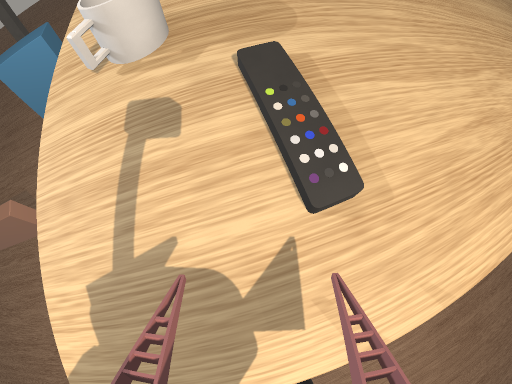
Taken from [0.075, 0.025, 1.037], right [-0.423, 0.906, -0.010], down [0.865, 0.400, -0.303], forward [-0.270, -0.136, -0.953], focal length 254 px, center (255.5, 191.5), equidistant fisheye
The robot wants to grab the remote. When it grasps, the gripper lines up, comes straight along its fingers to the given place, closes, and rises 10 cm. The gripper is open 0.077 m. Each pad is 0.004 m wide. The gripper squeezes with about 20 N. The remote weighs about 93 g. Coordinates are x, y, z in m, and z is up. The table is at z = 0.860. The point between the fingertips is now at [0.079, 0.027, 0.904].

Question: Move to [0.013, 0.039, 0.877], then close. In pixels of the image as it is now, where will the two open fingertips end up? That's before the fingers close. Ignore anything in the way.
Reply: [260, 193] and [369, 191]

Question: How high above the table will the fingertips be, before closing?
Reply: 0.017 m

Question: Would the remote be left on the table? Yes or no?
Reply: Yes

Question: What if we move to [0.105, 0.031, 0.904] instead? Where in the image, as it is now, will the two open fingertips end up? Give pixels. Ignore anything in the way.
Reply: [173, 322] and [320, 322]

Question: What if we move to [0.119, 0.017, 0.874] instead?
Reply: [161, 321] and [279, 325]

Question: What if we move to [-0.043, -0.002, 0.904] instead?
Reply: [239, 85] and [348, 88]
